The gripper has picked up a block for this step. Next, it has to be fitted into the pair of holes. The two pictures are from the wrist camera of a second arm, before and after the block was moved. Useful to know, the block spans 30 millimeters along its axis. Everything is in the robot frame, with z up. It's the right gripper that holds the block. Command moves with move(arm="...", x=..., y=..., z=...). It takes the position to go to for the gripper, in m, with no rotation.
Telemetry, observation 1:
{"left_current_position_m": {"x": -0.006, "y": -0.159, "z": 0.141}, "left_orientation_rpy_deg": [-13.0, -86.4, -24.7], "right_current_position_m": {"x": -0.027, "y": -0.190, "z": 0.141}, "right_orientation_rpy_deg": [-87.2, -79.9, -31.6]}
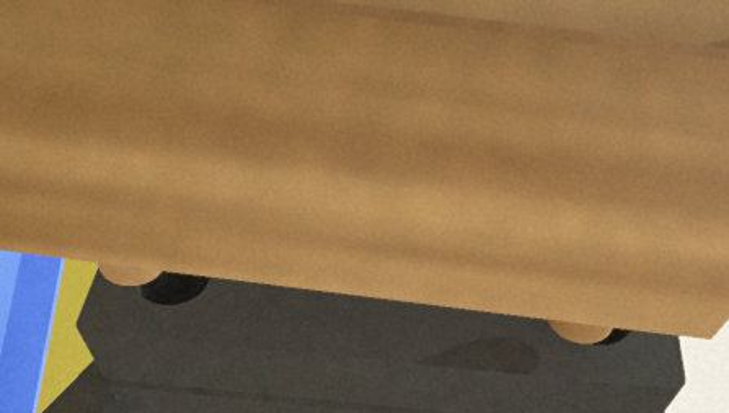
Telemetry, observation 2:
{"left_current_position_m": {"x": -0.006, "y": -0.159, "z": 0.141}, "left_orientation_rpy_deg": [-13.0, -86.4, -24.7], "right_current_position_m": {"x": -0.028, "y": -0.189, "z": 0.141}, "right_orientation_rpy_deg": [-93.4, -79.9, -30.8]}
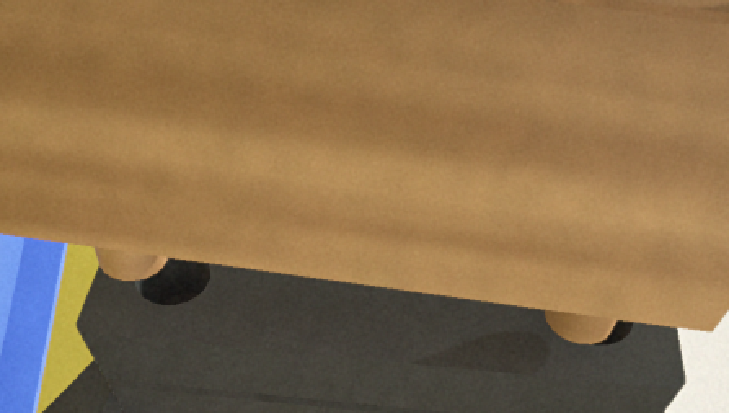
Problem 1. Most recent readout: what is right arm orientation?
[-93.4, -79.9, -30.8]
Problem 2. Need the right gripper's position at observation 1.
{"x": -0.027, "y": -0.190, "z": 0.141}
